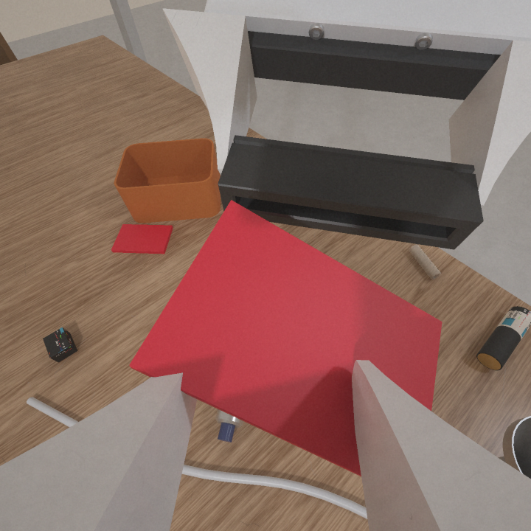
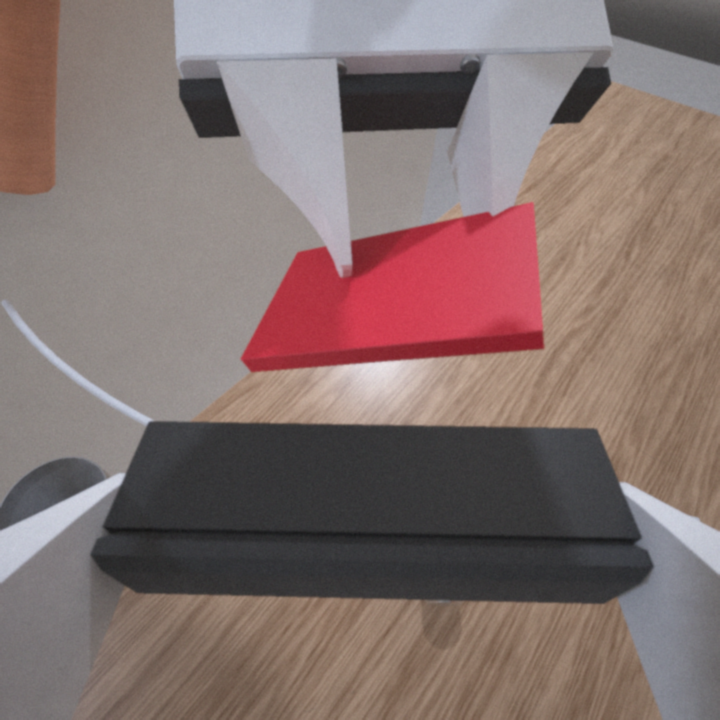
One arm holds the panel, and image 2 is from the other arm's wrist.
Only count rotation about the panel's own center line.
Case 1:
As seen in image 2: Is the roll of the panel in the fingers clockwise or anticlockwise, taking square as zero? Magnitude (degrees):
21.5° anticlockwise
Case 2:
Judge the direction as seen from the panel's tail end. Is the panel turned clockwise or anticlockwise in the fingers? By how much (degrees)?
21.5° clockwise
